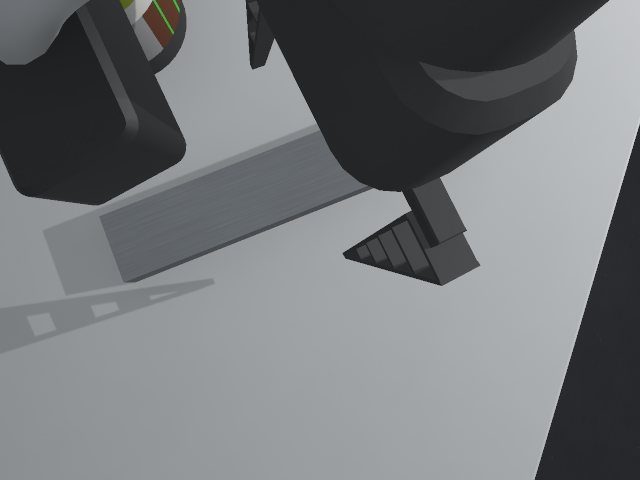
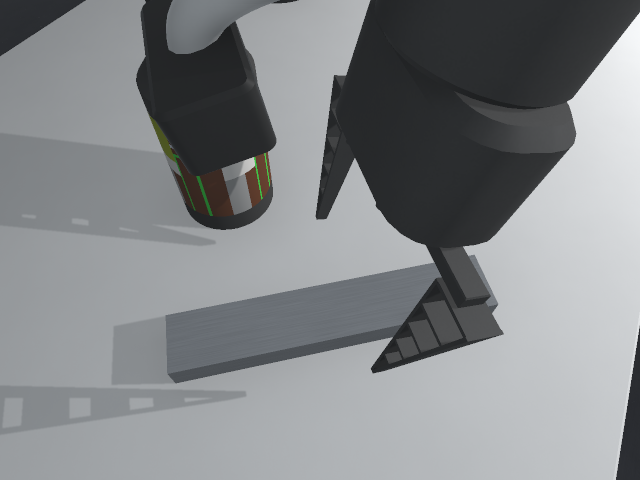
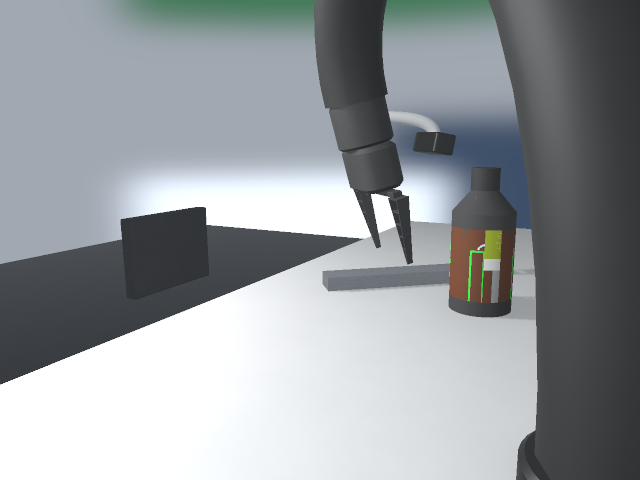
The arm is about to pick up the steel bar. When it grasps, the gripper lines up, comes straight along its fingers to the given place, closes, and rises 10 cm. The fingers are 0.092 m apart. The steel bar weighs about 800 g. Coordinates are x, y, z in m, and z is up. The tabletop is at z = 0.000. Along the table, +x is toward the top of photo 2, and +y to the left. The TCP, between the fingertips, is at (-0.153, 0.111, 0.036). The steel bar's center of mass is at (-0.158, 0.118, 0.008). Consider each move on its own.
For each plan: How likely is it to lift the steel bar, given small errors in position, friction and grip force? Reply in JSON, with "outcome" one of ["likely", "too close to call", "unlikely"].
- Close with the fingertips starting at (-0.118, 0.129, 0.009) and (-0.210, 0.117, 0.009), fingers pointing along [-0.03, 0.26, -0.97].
{"outcome": "likely"}
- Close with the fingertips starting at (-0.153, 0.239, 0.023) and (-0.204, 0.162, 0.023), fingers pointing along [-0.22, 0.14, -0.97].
{"outcome": "unlikely"}
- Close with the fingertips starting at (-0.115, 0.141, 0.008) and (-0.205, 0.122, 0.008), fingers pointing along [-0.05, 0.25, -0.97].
{"outcome": "likely"}
